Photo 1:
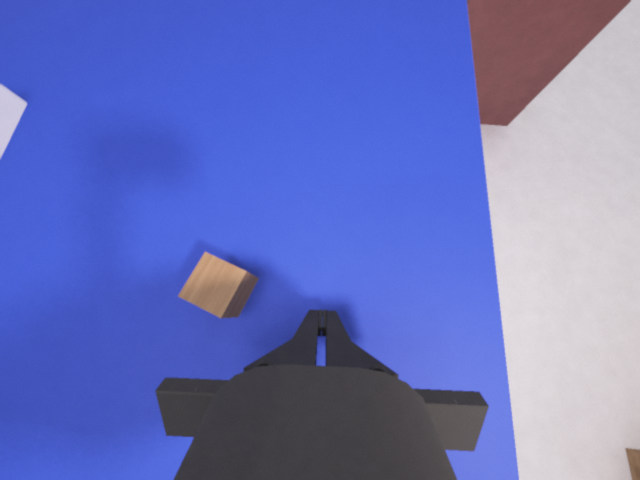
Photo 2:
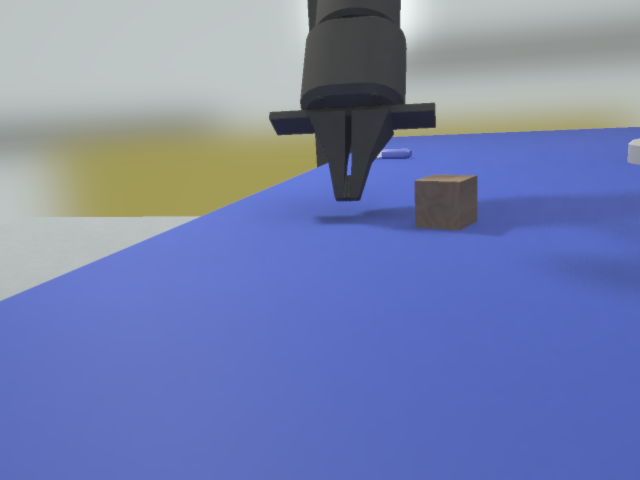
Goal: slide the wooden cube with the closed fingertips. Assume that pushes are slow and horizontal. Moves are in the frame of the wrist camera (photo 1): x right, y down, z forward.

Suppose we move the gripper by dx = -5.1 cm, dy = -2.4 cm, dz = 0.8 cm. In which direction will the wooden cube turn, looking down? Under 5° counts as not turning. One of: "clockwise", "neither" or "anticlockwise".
anticlockwise
